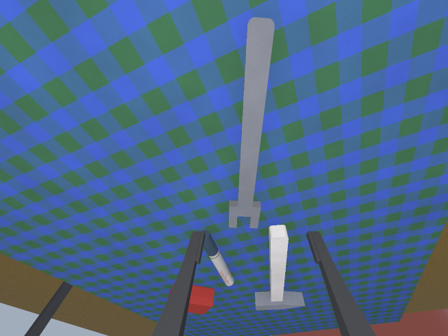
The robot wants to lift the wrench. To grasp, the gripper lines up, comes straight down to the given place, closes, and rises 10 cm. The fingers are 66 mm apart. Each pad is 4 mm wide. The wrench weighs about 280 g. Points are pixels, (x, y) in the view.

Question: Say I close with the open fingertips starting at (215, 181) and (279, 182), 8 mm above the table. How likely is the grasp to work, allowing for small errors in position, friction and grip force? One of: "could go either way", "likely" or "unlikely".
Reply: could go either way
